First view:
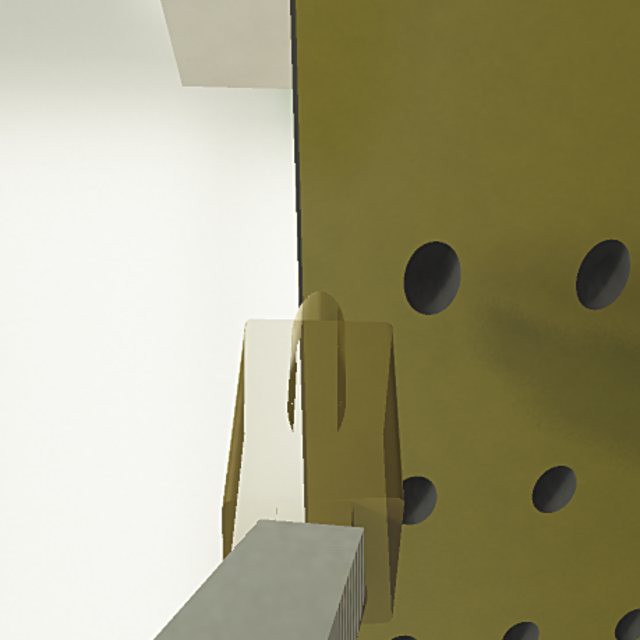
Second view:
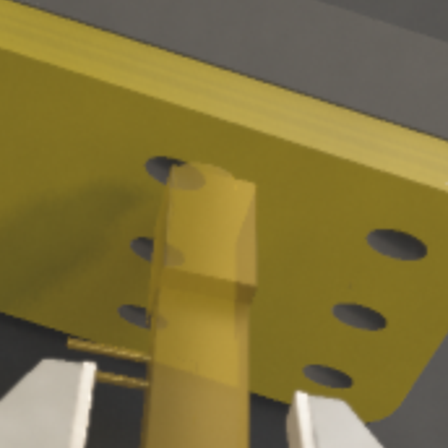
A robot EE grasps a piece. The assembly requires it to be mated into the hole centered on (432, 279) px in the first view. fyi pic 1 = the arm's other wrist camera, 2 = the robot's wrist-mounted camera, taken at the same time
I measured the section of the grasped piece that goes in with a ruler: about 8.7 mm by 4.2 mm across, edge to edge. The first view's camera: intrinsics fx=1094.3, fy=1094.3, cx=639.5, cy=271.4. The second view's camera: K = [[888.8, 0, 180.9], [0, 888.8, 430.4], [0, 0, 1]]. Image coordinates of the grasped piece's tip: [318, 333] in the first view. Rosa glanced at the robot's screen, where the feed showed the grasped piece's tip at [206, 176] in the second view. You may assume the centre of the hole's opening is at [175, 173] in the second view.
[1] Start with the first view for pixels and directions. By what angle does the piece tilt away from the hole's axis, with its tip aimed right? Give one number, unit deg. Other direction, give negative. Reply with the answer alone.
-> 1
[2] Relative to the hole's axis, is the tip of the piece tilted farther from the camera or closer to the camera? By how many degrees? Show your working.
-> If it were straight, the piece would be seen about 47° from end-on
It's seen about 35° from end-on
Its back end leans 47 - 35 = 12° closer to the camera, so its tip points farther from the camera
=> 12° farther
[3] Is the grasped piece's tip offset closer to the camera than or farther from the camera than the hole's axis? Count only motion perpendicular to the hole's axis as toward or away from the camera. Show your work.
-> The first view: tip at [318, 333], hole at [432, 279]
The second view: tip at [206, 176], hole at [175, 173]
Let g be the gap along the axis, d the offset away from the first view's camera, and s the offset to the right in the first view
s ≈ -10.2 mm
In the first view it looks 3.2 mm out along the axis: 0.7 g + 0.71 d + 0.05 s = 3.2
In the second view it looks 4.1 mm across the axis (right is positive): -0.98 d + 0.22 s = 4.1
Solving: g = 11.9 mm, d = -6.5 mm
=> Closer
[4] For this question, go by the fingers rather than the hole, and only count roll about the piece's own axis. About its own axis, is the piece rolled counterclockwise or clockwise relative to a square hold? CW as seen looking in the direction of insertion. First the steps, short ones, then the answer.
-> Across its tip, its midline runs from [293, 332] to [343, 333]
Square in the fingers, that would run from [293, 334] to [343, 332]
So it's rolled about 4° clockwise
=> Clockwise
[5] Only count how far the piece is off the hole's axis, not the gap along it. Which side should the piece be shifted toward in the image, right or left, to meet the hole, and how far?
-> Right, 10.2 mm
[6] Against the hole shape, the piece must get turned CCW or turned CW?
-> CCW
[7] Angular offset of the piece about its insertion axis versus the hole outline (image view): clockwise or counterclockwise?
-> clockwise
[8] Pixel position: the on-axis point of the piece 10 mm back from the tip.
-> [316, 410]
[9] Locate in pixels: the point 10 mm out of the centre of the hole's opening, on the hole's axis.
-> [442, 356]
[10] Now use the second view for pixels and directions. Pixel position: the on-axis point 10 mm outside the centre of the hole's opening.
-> [158, 213]
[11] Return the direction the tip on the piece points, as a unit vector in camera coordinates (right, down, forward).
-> [0.05, -0.80, 0.60]
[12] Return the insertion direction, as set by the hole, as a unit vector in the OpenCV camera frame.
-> [0.24, -0.77, 0.59]
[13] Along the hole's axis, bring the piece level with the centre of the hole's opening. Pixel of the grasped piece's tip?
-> [224, 127]
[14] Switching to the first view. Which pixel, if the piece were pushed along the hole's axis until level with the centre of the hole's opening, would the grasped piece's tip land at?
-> [316, 236]
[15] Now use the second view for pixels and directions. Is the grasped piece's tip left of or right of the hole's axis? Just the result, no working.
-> Right
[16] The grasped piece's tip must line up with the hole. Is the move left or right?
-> Left
